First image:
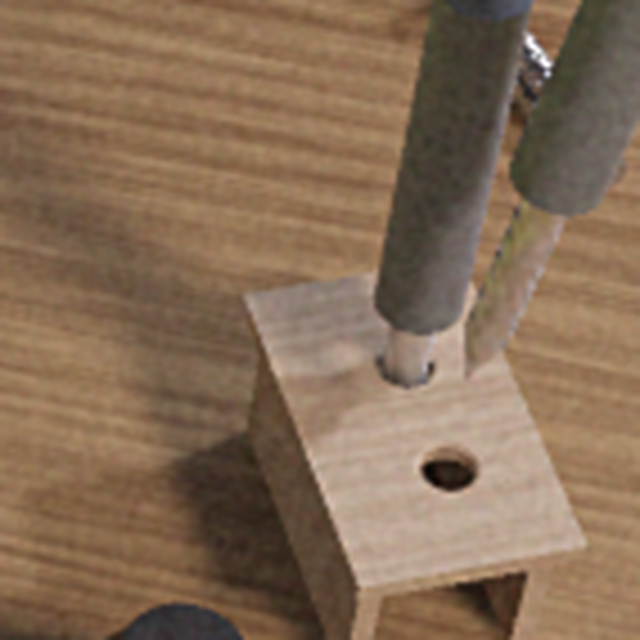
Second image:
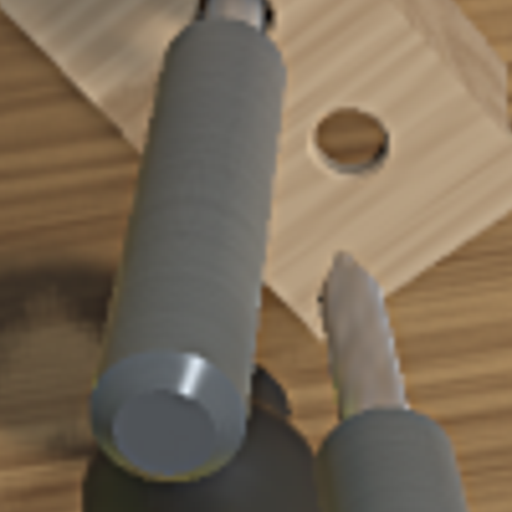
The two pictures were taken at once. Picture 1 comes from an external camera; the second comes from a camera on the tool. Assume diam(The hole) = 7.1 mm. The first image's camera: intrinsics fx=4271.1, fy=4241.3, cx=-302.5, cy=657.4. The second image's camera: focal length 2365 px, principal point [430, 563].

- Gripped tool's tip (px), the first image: [467, 375]
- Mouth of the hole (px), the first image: [448, 467]
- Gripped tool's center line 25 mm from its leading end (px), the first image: [527, 244]
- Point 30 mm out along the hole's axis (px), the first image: [484, 311]
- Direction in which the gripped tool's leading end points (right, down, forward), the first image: [-0.13, 0.56, 0.81]
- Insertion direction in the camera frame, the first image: [0.00, 0.59, 0.81]
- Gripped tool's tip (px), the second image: [341, 253]
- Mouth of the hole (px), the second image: [348, 144]
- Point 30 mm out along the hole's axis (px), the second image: [337, 303]
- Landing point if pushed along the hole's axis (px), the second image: [348, 155]
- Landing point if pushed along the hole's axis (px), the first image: [444, 473]
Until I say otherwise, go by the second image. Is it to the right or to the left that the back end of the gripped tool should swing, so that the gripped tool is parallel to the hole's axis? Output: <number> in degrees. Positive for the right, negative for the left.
-7
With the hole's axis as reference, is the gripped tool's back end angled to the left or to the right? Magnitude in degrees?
7 degrees right
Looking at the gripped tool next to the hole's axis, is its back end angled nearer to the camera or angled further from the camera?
Nearer
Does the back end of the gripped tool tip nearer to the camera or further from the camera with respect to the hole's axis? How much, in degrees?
3 degrees nearer
